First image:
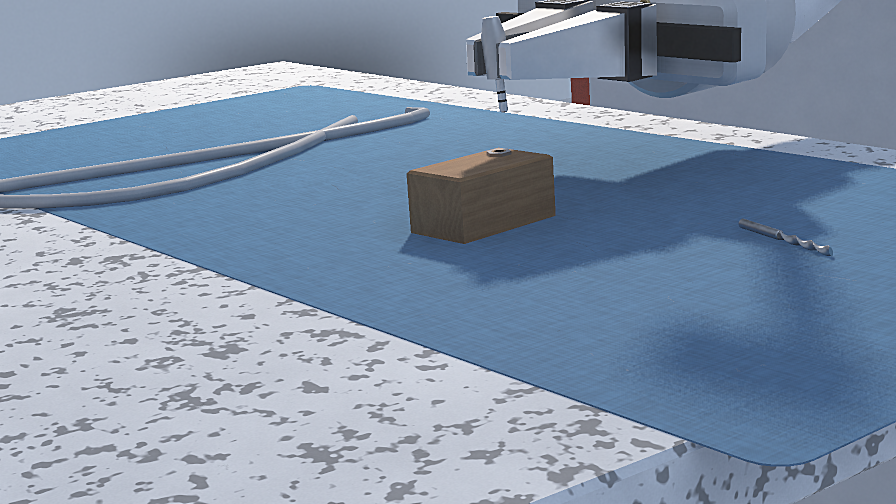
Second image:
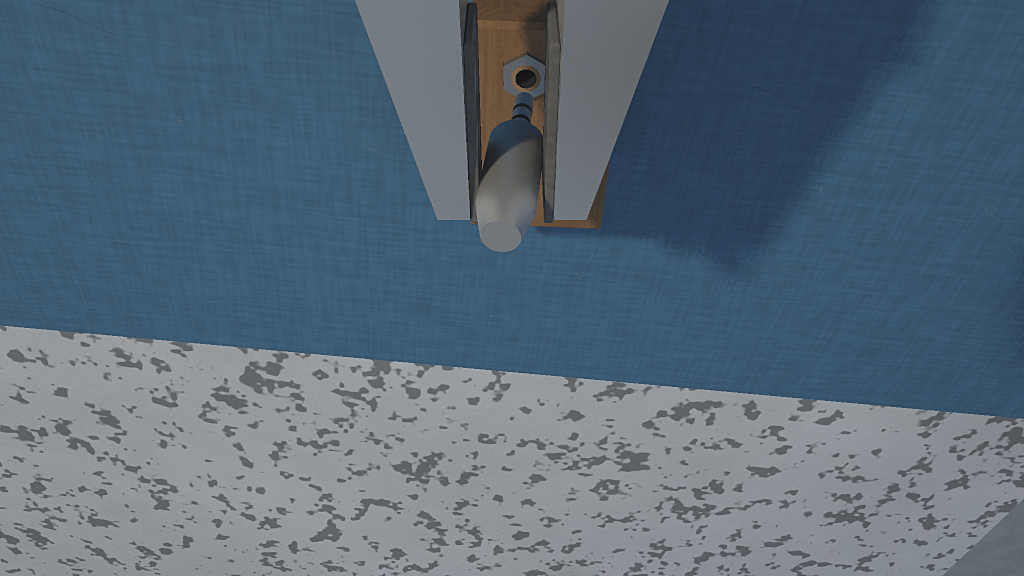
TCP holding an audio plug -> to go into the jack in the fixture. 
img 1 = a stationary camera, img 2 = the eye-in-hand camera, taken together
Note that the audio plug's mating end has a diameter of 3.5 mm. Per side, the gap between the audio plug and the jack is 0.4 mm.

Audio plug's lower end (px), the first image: (504, 111)
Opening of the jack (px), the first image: (498, 151)
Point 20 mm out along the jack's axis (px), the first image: (496, 101)
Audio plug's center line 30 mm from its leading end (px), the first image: (493, 37)
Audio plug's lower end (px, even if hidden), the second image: (524, 98)
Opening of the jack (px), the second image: (525, 78)
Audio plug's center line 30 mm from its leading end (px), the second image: (506, 202)
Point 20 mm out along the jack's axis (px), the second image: (524, 134)
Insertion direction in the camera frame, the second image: [0.02, -0.69, 0.72]
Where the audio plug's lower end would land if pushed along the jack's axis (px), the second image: (525, 58)
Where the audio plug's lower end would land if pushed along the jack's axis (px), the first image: (506, 148)
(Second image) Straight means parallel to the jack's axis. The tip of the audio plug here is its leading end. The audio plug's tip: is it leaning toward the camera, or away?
toward
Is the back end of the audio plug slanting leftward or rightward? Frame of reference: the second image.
It slants leftward.
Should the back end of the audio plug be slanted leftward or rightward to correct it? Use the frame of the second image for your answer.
It should be slanted rightward.
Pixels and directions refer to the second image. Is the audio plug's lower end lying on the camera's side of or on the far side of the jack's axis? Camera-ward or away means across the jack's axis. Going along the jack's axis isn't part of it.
Camera's side
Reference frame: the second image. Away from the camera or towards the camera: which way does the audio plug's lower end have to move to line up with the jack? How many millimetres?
Away, 4.5 mm
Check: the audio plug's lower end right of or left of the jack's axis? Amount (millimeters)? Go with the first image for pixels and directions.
Right, 3.0 mm
